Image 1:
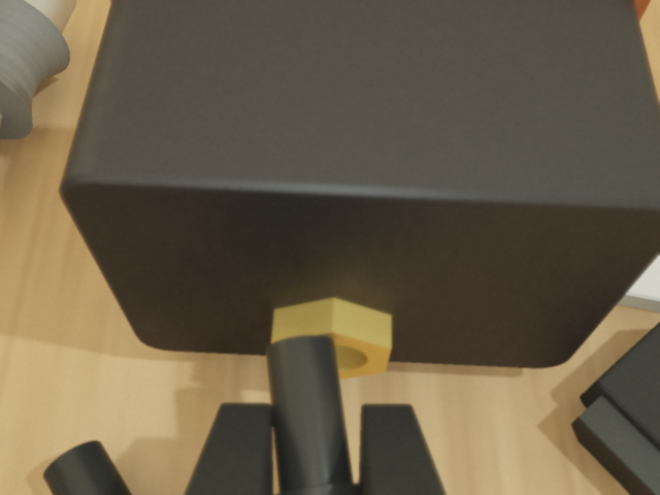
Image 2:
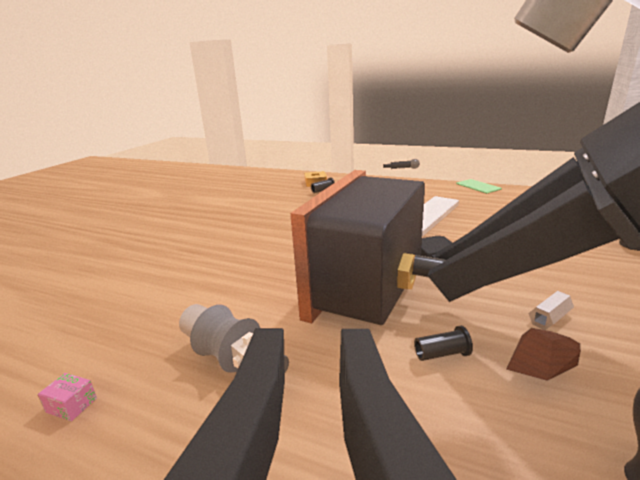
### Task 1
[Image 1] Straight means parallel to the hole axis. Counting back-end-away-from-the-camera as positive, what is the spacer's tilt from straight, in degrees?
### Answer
5 degrees

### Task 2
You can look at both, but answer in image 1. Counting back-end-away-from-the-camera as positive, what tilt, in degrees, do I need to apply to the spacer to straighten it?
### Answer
-5 degrees

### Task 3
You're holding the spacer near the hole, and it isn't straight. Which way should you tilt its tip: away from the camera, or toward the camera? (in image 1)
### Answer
away

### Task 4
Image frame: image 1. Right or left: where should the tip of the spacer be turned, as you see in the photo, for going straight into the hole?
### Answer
right

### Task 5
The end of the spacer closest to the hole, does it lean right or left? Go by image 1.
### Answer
It leans left.

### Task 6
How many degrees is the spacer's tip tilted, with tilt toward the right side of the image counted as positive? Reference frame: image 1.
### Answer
-10°

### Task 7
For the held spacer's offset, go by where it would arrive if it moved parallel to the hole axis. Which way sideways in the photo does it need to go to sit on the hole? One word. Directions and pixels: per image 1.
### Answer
right

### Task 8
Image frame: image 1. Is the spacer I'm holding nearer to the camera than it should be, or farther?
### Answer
It's nearer than it should be.

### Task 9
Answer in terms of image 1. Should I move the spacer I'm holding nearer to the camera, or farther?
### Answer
I should move it farther.
